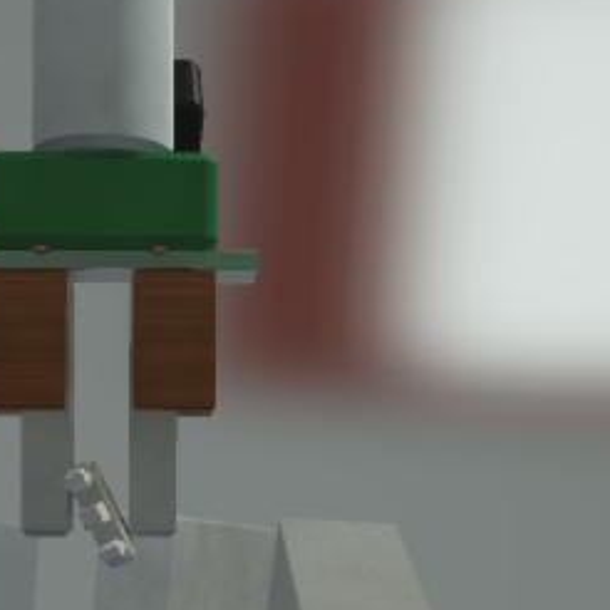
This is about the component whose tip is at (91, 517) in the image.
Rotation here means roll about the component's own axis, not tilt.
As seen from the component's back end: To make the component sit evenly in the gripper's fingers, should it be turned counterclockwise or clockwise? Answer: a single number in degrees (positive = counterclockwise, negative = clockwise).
26

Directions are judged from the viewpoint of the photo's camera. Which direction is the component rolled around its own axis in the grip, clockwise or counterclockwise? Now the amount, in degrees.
26° counterclockwise

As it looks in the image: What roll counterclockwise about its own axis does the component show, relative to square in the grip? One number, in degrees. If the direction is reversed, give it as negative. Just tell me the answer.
26
